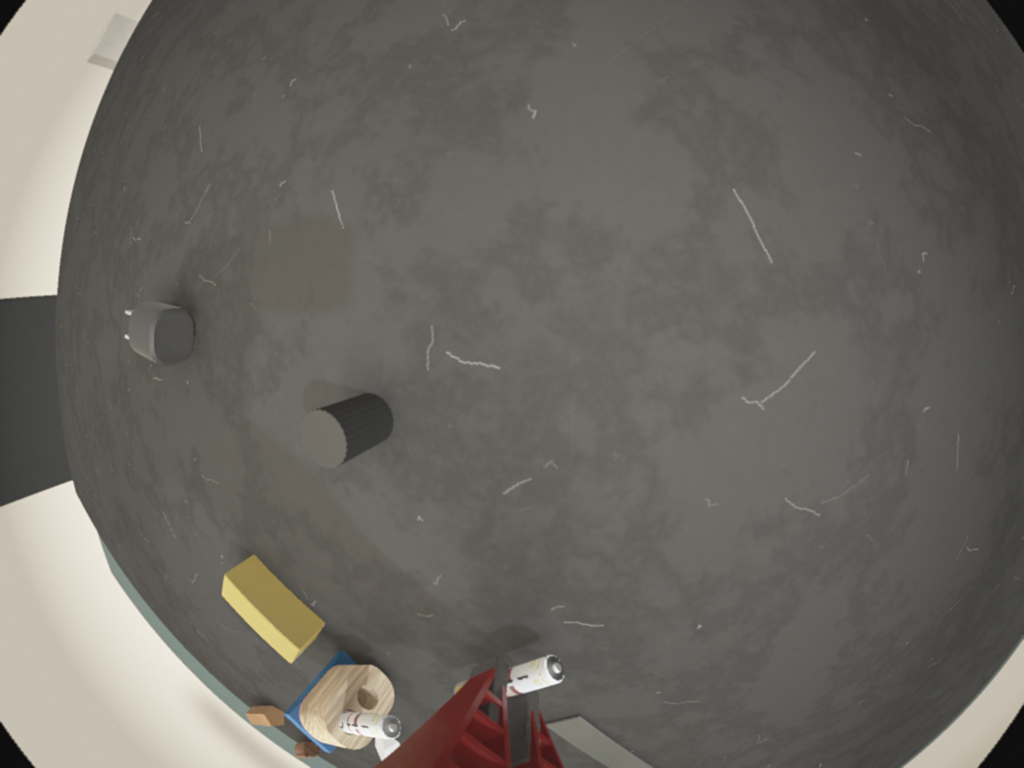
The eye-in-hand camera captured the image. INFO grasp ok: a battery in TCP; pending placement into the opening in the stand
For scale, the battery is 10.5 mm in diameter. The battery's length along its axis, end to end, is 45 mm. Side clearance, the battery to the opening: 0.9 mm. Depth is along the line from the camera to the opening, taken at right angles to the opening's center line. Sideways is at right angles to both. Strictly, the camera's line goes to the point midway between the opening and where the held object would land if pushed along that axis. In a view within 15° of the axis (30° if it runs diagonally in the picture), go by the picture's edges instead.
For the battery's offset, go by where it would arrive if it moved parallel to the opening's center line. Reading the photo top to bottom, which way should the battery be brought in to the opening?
Toward the bottom
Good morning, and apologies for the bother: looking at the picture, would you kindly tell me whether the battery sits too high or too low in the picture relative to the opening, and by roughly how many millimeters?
Too high, by 1.2 mm
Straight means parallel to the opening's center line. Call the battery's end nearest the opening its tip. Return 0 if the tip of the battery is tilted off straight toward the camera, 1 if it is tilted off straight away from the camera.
1
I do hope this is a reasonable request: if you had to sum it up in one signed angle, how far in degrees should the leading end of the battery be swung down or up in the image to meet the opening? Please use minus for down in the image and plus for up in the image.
+6°
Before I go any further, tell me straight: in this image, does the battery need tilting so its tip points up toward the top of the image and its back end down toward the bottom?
Yes
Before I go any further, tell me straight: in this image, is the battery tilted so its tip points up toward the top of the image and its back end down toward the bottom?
No
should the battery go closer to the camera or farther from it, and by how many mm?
closer to the camera, 7.1 mm
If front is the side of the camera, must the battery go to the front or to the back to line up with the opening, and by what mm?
To the front, 7.1 mm.
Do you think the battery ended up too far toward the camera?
No
